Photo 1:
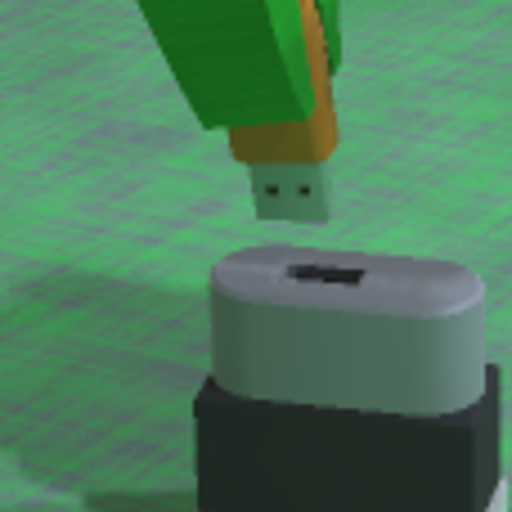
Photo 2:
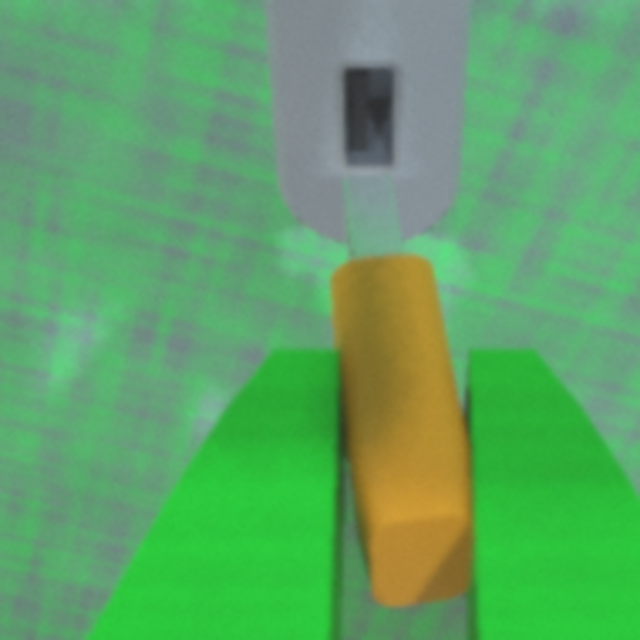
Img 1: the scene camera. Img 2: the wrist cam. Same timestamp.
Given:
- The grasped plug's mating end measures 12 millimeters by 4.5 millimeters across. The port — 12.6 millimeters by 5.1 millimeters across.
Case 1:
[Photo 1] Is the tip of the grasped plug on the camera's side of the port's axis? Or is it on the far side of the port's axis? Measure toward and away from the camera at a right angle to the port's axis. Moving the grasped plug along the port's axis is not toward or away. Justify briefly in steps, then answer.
Photo 1: tip at [296, 214], port at [323, 274]
Photo 2: tip at [367, 216], port at [368, 118]
Let g be the gap along the axis, d the offset away from photo 1's camera, and s the offset to the right in photo 1
s ≈ -4.1 mm
In photo 1 it looks 9.6 mm out along the axis: 0.89 g + 0.45 d = 9.6
In photo 2 it looks 0.0 mm across the axis (right is positive): -0.96 d - 0.28 s = 0.0
Solving: g = 10.2 mm, d = 1.2 mm
So: Far side

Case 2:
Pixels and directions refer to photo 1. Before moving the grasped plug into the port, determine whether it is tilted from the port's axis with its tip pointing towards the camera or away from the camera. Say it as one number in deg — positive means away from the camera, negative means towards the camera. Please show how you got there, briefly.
If it were straight, the grasped plug would be seen about 64° from end-on
It's seen about 59° from end-on
Its rear end leans 64 - 59 = 5° towards the camera, so its tip points away from the camera
So: 5

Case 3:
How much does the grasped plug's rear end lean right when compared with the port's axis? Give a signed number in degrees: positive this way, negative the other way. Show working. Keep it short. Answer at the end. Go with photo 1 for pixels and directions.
Tip at [296, 214]
10 mm back along its center line: [287, 160]
If it were straight, that would be at [295, 156]
The difference has a component of 7.4 px left
At about 6.35 px/mm, that's 7.4 / 6.35 = 1.2 mm
Its rear end leans asin(1.2 / 10) = 7° that way, so its tip points right
So: -7

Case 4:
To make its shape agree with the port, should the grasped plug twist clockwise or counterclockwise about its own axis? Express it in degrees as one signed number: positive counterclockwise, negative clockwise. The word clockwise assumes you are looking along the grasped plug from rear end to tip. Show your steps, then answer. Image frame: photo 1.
Across its tip, its midline runs from [260, 214] to [333, 214]
Matched to the port, that would run from [260, 213] to [332, 214]
So it's rolled about 1° counterclockwise
So: -1
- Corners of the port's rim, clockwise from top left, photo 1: [289, 263], [366, 271], [358, 285], [281, 278]
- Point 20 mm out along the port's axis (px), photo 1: [320, 160]
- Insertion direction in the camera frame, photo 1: [0.01, 0.95, 0.32]
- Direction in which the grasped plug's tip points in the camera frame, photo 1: [0.13, 0.90, 0.41]
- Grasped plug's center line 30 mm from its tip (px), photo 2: [407, 473]
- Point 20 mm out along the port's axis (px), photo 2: [366, 254]
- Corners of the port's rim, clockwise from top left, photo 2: [342, 67], [394, 67], [393, 167], [344, 166]
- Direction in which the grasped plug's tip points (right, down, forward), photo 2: [-0.13, -0.78, 0.61]
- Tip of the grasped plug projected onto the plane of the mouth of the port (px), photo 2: [368, 151]
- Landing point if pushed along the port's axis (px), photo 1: [298, 272]
